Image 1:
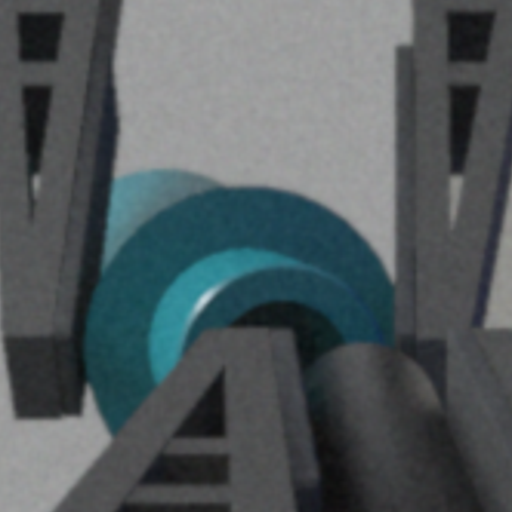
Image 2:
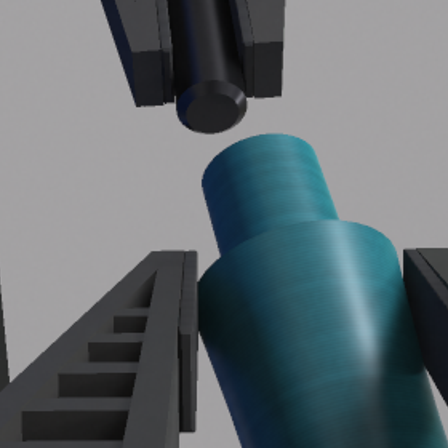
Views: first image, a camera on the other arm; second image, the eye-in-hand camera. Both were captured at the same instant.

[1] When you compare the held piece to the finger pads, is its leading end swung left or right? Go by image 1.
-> Right
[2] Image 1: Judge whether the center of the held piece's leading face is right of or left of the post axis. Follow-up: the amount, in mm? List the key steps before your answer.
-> Leading end at (282, 370), post at (362, 411)
Gap along the axis ≈ 10.9 mm
Pushed straight on, it lands at (288, 412)
Its miss has a component of 74.3 px left
Scale that way ≈ 16.7 px/mm
Offset = 74.3 / 16.7 = 4.4 mm
So: Left, 4.4 mm
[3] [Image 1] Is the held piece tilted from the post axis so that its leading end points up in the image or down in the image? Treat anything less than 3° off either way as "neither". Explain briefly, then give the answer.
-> Leading end at (282, 370)
50 mm back along its center line: (191, 309)
If it were straight, that would be at (262, 236)
The difference has a component of 70.9 px down in the image
At about 11.52 px/mm, that's 70.9 / 11.52 = 6.2 mm
Its back end leans asin(6.2 / 50) = 7° that way, so its leading end points up in the image
So: Up
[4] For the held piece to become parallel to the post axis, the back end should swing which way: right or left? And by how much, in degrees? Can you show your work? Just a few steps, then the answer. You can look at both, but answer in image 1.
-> Leading end at (282, 370)
50 mm back along its center line: (191, 309)
If it were straight, that would be at (262, 236)
The difference has a component of 70.1 px left
At about 11.75 px/mm, that's 70.1 / 11.75 = 6.0 mm
Its back end leans asin(6.0 / 50) = 7° that way, so its leading end points right
So: Right, 7°
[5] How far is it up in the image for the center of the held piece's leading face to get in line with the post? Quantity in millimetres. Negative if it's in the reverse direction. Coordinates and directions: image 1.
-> 0.0
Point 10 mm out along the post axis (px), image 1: (352, 373)
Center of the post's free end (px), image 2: (212, 113)
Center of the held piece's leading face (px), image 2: (259, 171)
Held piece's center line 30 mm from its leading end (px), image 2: (329, 397)
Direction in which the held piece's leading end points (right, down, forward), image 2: [-0.19, -0.71, 0.68]
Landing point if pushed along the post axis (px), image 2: (248, 111)
